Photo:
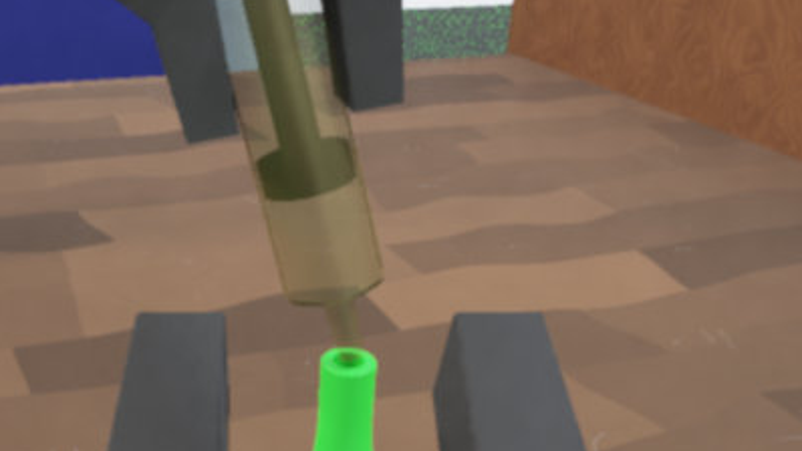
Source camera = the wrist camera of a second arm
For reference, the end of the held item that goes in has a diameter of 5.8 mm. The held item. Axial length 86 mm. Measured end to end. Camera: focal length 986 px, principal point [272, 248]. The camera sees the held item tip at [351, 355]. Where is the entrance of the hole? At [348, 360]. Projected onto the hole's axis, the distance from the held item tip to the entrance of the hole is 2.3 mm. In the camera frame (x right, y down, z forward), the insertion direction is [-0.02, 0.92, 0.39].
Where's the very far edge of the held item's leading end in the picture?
[352, 350]

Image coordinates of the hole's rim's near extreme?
[348, 368]

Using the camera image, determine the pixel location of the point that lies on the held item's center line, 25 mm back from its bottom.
[321, 232]

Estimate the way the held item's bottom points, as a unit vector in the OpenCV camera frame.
[0.24, 0.92, 0.31]

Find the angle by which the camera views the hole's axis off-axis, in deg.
61

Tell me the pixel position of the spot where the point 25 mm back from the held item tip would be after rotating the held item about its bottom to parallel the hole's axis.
[359, 232]

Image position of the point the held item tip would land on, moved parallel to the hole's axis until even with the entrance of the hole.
[351, 365]

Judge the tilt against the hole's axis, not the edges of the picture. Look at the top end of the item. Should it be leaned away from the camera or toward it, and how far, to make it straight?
Toward the camera, 3 degrees

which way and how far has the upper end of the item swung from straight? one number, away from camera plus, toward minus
+3°

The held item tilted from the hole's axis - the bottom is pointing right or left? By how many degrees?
16° right

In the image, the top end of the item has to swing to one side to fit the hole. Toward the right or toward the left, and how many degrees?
Toward the right, 16°

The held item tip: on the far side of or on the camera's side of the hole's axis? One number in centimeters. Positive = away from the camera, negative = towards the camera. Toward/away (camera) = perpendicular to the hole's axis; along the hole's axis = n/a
-0.2

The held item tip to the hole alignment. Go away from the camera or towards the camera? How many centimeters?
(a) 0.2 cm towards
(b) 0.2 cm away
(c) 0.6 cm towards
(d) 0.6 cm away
b
